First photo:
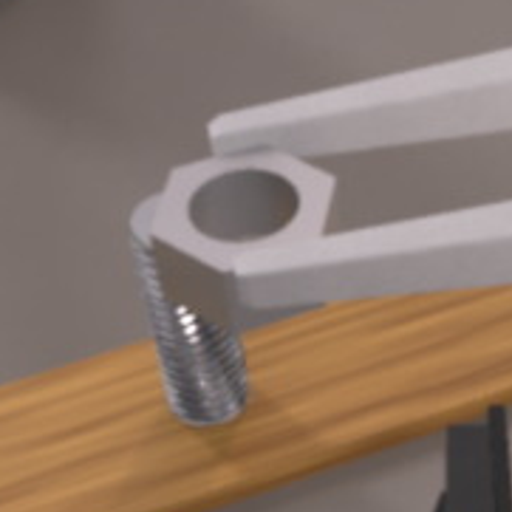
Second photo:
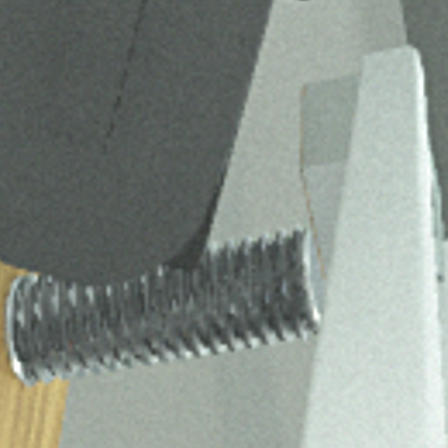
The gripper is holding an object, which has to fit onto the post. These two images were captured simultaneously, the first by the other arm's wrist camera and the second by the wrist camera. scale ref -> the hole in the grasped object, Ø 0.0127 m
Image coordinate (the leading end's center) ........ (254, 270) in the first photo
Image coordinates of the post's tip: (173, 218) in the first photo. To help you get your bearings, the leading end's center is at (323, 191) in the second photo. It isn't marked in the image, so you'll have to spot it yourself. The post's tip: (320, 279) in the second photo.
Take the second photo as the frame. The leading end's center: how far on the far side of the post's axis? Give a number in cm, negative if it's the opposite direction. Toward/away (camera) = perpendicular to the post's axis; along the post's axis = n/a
-1.74
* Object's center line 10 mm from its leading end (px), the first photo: (244, 206)
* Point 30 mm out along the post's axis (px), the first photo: (133, 19)
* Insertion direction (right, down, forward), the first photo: [0.03, 0.70, 0.71]
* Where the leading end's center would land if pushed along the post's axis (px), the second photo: (275, 199)
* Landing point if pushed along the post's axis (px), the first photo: (258, 300)
